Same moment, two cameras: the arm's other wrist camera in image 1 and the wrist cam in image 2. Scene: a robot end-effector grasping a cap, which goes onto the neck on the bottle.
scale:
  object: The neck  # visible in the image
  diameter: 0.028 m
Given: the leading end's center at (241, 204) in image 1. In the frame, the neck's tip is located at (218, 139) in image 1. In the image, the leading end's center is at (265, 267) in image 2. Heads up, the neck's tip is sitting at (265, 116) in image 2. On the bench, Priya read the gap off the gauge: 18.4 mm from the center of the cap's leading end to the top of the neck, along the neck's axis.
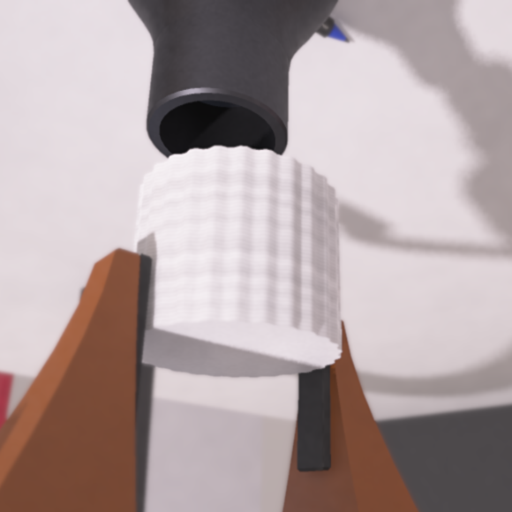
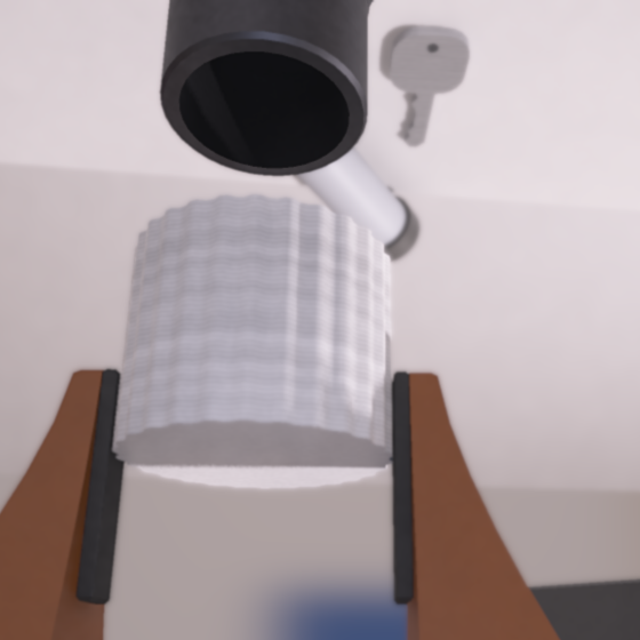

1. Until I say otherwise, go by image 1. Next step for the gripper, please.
Shift the cap 4.9 mm left and 7.0 mm farther from the camera. Then slide it straight on.
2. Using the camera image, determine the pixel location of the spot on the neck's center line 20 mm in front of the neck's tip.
(213, 228)
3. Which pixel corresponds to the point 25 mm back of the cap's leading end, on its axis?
(235, 338)
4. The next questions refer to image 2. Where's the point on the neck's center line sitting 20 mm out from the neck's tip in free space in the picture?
(258, 245)
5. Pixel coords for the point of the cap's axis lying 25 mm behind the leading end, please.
(257, 439)
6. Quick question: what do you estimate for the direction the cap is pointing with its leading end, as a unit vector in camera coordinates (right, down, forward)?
[0.00, -0.95, 0.31]
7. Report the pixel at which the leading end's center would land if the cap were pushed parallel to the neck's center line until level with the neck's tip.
(270, 156)
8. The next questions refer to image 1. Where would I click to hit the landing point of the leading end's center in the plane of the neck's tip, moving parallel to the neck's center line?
(244, 119)
